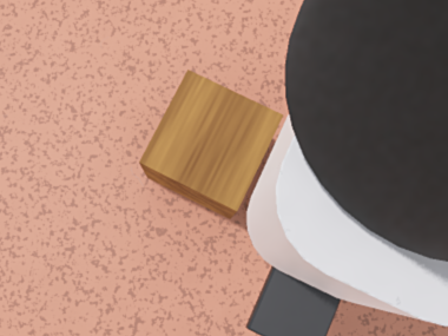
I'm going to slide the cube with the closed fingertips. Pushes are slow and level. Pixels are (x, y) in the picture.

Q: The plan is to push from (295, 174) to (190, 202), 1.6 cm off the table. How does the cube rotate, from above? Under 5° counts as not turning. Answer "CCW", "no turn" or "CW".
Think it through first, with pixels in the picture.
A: In the picture, it goes mostly left.
The center of mass is at (210, 148).
The push's line passes below the center of mass.
Pushing left, below the center of mass, turns it clockwise.
Answer: CW
